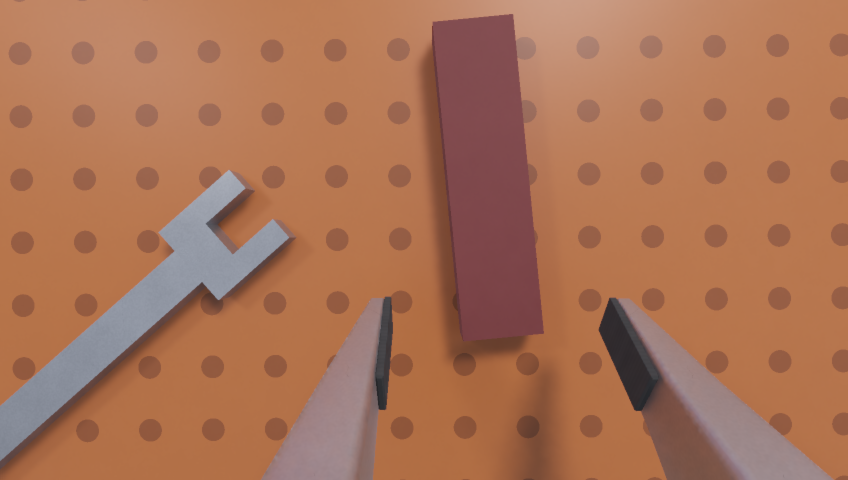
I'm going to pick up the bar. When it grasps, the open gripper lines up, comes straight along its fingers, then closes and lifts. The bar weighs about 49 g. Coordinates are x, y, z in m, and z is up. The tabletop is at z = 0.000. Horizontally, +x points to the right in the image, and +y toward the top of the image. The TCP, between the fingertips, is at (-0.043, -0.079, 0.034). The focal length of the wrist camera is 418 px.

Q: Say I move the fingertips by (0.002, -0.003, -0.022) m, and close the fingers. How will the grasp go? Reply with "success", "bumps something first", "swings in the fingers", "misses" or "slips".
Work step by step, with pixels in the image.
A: Open fingertips: (401, 310) and (584, 311)
Their height above the table: 0.012 m
Way in: clear.
The fingers overlap it by 0.008 m from their tips.
Width at the pads: 0.030 m
Once gripped, the pads press on it head-on.
Weight: about 49 g
Center of mass: (485, 180)
The pads can hold that.
Answer: success

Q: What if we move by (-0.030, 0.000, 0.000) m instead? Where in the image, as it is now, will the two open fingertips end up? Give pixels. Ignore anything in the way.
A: (301, 312) and (512, 313)

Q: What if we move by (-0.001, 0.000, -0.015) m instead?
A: (391, 305) and (582, 306)

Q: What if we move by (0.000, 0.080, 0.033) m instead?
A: (382, 20) and (658, 20)

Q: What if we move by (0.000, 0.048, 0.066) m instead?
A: (363, 105) and (765, 106)
